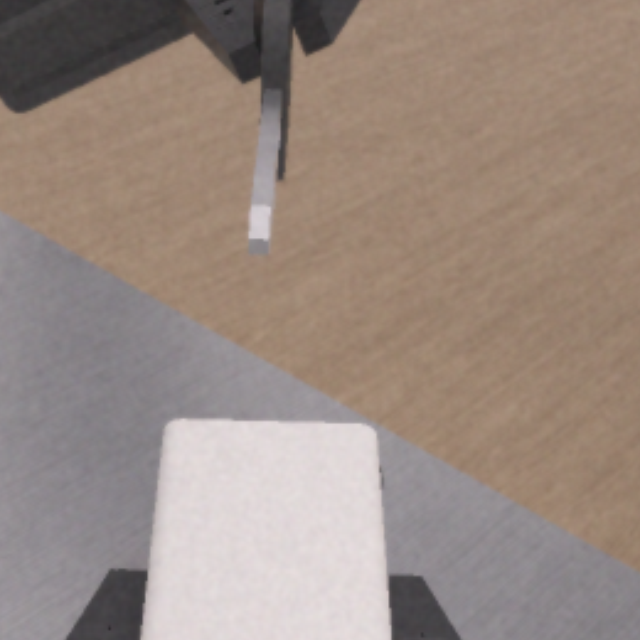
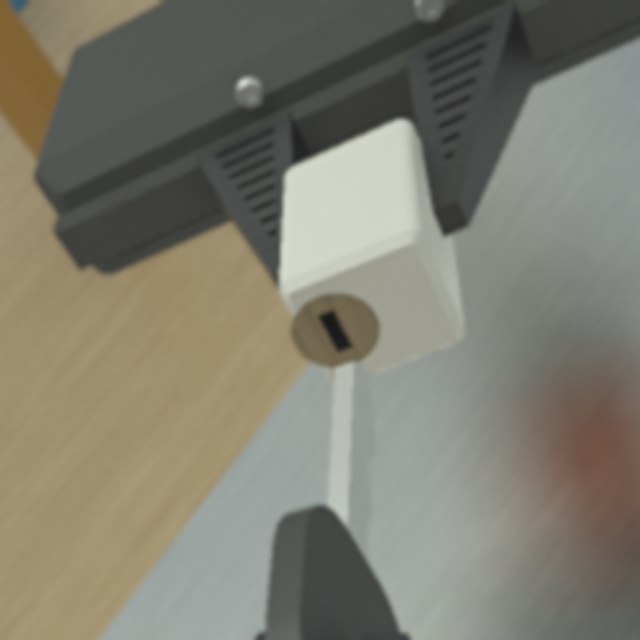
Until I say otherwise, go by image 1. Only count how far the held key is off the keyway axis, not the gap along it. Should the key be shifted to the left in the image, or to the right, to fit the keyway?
It should be shifted to the right.
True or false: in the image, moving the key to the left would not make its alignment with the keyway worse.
False
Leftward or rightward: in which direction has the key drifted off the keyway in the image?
Leftward
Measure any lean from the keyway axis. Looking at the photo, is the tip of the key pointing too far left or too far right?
It's pointing too far left.
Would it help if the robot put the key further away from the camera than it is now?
Yes
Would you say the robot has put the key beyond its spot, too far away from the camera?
No
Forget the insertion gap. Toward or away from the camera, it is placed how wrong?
Too much toward the camera
